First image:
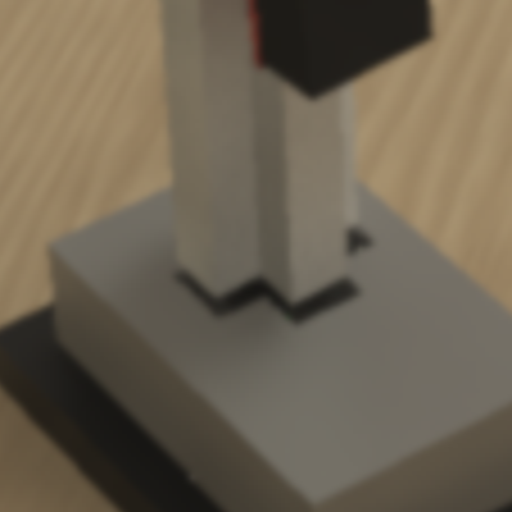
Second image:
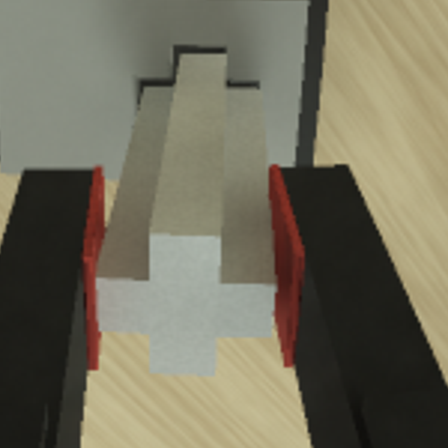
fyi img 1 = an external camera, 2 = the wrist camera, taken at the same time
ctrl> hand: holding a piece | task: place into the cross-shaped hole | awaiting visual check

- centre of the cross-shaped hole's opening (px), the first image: [274, 258]
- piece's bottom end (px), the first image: [267, 241]
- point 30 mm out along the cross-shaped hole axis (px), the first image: [265, 77]
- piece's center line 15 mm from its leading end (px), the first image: [263, 156]
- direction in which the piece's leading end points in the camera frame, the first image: [0.05, 0.75, 0.66]
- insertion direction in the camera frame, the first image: [0.06, 0.78, 0.62]
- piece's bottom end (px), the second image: [202, 108]
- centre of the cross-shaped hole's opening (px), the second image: [195, 104]
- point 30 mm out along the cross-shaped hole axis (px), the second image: [196, 179]
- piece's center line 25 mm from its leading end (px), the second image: [197, 167]
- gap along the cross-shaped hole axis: 2 mm
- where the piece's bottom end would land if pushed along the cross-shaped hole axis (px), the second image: [202, 103]
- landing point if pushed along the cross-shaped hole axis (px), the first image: [268, 253]
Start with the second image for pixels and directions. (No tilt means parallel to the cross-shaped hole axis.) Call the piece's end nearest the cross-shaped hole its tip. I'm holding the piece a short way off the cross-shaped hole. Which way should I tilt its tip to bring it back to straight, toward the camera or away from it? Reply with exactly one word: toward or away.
toward
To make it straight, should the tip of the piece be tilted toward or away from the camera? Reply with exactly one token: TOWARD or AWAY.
TOWARD
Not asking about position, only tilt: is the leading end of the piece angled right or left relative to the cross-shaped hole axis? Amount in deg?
3° right
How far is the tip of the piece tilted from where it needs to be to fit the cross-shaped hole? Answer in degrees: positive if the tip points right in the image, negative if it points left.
+3°
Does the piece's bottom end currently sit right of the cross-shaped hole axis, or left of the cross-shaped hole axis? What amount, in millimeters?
1 mm right
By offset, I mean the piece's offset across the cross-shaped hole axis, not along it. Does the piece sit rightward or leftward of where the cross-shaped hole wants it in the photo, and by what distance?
Rightward, 1 mm
